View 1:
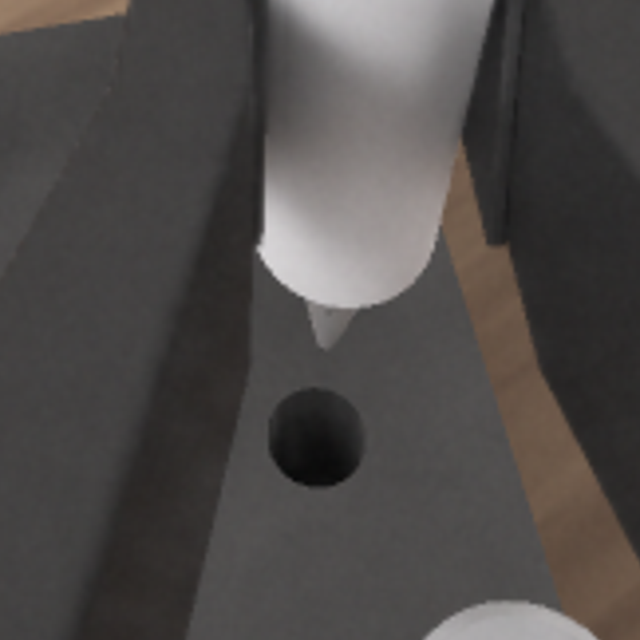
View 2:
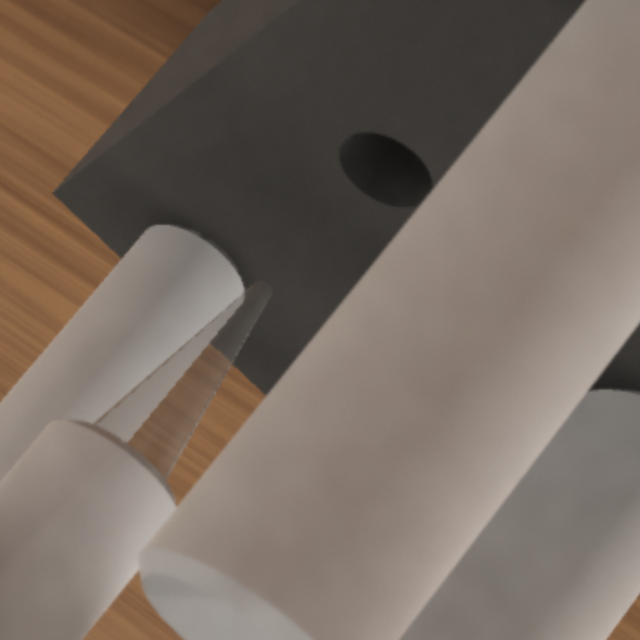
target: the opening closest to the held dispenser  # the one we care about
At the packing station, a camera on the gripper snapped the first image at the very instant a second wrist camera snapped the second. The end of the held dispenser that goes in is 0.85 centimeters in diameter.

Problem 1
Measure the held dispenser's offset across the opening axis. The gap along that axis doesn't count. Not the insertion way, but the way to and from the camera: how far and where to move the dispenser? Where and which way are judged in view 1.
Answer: 3.2 mm closer to the camera
